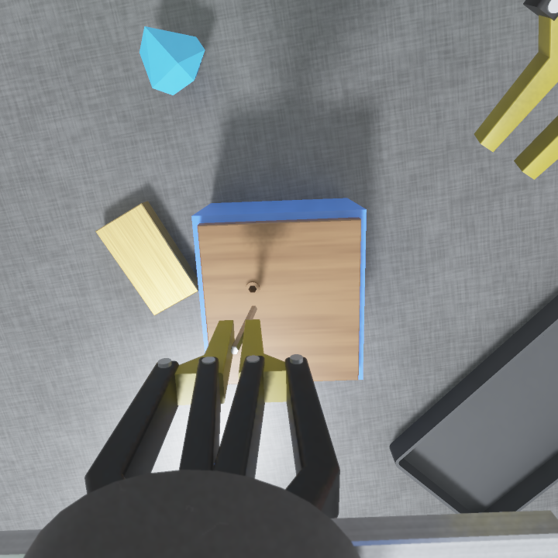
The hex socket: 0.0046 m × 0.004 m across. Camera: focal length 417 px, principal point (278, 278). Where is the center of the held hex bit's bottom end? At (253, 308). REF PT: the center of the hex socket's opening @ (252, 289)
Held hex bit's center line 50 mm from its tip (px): (234, 349)
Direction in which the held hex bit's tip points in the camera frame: [0.10, -0.27, 0.96]
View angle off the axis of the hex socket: 18°
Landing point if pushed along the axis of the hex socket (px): (254, 302)
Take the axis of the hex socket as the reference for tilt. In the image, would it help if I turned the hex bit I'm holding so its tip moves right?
No
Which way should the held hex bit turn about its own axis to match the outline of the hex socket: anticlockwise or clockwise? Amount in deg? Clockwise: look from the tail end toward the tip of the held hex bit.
Unclear from this view: somewhere between 24° clockwise and 11° anticlockwise. A closer look or another angle would help.
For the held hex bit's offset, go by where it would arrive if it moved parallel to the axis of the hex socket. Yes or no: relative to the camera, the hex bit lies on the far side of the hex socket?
Yes
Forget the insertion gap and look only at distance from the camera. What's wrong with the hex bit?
Too far from the camera.
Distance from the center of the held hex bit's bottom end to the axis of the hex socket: 8 mm
